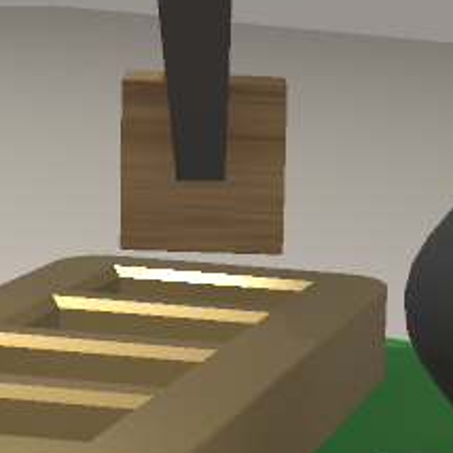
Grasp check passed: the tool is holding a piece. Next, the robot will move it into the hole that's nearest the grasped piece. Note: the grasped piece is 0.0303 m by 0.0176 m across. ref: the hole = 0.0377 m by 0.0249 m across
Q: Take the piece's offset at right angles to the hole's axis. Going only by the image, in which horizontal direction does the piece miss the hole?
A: Rightward
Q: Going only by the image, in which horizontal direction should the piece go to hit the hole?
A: Leftward
